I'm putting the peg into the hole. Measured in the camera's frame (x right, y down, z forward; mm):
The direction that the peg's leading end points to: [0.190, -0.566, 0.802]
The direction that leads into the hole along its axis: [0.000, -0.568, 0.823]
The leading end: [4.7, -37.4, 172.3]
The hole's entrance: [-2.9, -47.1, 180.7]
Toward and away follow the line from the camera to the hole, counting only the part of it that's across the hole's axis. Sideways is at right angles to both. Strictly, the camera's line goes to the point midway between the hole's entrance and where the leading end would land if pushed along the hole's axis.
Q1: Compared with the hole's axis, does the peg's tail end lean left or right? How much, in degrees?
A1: left, 11.0°
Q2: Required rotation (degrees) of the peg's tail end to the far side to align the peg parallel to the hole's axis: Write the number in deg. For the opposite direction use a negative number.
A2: -0.5
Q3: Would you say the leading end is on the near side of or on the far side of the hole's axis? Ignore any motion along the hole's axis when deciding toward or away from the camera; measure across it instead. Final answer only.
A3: far side
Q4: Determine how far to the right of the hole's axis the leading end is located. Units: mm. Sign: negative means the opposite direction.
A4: 7.6
